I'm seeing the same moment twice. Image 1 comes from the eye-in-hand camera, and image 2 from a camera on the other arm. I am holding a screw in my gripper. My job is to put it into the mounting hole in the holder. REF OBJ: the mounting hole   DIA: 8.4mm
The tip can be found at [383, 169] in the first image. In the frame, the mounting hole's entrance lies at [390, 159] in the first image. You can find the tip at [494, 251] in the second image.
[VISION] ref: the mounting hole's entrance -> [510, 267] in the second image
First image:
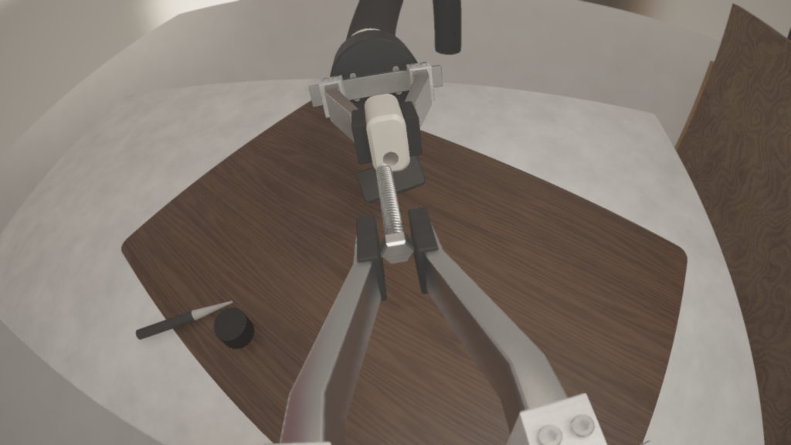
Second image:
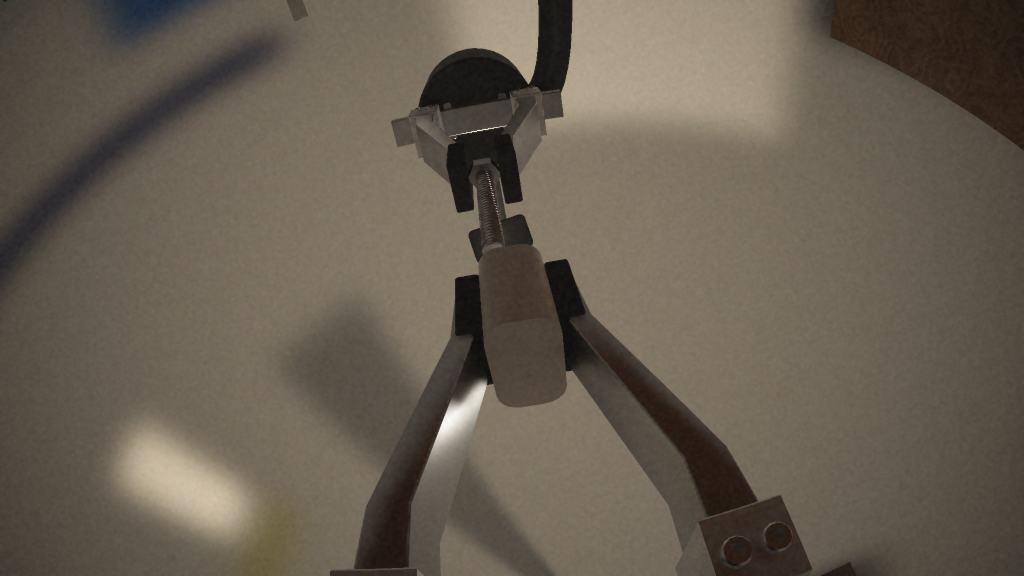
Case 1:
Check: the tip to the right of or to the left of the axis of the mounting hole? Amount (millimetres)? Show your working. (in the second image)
Tip at [494, 251], mounting hole at [510, 267]
Gap along the axis ≈ 11.3 mm
Pushed straight in, it lands at [496, 271]
Its miss has a component of 14.4 px to the left
Scale that way ≈ 3.17 px/mm
Offset = 14.4 / 3.17 = 4.5 mm
Answer: 4.5 mm left
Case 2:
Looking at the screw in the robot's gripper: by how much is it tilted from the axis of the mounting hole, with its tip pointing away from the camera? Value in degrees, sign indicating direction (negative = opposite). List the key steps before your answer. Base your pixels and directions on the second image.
Tip at [494, 251]
50 mm back along its center line: [484, 176]
If it were straight, that would be at [486, 189]
The difference has a component of 13.0 px nearer to the camera
At about 2.14 px/mm, that's 13.0 / 2.14 = 6.1 mm
Its rear end leans asin(6.1 / 50) = 7° that way, so its tip points further from the camera
Answer: 7
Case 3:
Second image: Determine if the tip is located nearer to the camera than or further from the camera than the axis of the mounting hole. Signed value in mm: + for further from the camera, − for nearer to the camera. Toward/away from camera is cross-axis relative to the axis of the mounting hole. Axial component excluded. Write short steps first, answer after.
Tip at [494, 251], mounting hole at [510, 267]
Gap along the axis ≈ 11.3 mm
Pushed straight in, it lands at [496, 271]
Its miss has a component of 1.9 px further from the camera
Scale that way ≈ 2.6 px/mm
Offset = 1.9 / 2.6 = 0.7 mm
Answer: 0.7
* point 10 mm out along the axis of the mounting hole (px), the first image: [392, 168]
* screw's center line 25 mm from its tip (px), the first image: [389, 202]
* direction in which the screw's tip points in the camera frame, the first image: [-0.12, -0.70, 0.71]
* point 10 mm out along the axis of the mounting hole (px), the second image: [507, 250]
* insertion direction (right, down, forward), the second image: [0.09, 0.60, -0.80]
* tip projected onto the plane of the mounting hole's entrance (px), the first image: [382, 159]
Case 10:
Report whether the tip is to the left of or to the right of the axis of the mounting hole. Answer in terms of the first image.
left
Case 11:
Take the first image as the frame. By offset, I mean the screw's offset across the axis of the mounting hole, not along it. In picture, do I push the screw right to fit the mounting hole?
Yes
